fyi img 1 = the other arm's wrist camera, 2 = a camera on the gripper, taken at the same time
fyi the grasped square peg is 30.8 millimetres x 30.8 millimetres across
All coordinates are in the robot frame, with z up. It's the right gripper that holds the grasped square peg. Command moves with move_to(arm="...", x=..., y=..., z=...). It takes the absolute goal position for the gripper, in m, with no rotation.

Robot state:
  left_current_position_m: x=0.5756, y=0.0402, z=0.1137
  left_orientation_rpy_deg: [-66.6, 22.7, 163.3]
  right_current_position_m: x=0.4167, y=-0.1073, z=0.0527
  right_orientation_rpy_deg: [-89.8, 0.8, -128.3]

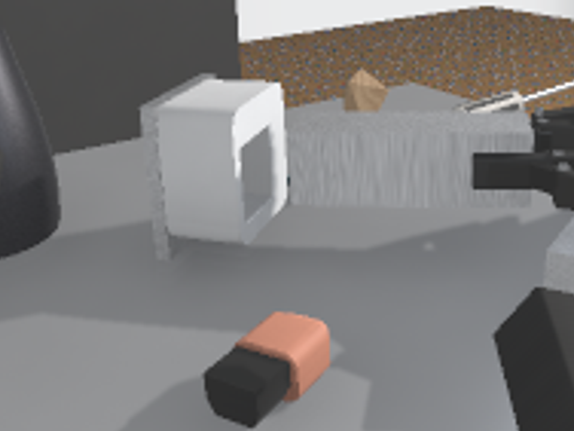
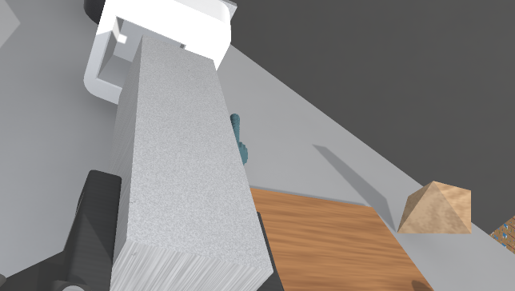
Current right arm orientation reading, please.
[-89.8, 0.8, -128.3]
